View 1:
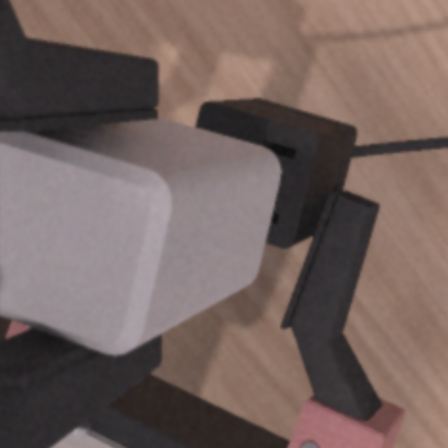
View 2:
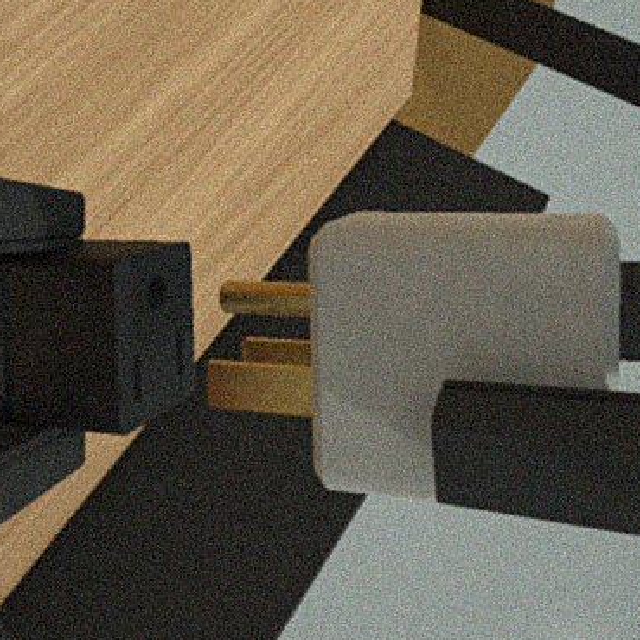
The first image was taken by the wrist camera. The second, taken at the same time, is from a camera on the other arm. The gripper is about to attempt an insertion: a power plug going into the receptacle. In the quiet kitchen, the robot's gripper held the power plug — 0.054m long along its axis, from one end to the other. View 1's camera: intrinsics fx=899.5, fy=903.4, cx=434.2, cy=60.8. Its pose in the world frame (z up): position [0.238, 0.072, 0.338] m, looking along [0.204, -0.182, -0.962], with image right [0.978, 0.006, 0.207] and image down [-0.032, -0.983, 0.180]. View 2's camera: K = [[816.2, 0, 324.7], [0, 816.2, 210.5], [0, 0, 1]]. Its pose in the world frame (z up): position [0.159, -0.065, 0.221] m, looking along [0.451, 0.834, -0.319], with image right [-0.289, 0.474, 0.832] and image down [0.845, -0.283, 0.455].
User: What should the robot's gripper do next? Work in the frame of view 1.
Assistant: It's lined up and straight, so guide it straight in.
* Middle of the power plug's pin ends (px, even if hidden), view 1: (220, 180)
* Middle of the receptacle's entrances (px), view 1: (245, 174)
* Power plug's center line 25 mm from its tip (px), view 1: (146, 199)
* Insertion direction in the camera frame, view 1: [0.21, 0.01, 0.98]
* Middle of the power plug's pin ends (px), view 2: (225, 335)
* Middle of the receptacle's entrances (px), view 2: (158, 332)
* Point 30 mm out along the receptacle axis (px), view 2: (350, 343)
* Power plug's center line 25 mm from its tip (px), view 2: (392, 345)
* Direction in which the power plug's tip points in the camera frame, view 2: [-0.95, -0.01, 0.31]
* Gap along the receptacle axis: 11.0 mm
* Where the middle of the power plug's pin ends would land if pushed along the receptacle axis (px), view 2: (158, 331)
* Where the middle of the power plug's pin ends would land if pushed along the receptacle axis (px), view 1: (246, 174)
